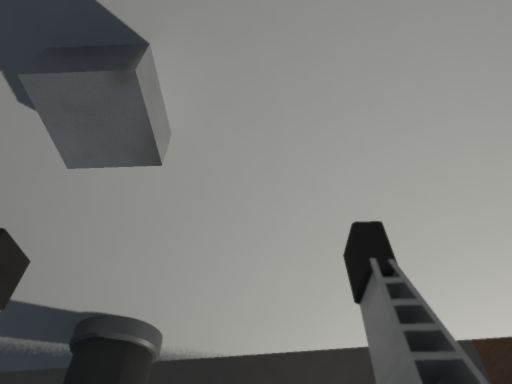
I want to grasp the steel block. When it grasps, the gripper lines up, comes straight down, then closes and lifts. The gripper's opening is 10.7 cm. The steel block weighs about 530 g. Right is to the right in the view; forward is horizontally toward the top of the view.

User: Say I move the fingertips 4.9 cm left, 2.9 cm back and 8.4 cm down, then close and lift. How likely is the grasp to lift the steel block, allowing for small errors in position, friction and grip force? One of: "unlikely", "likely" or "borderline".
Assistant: borderline
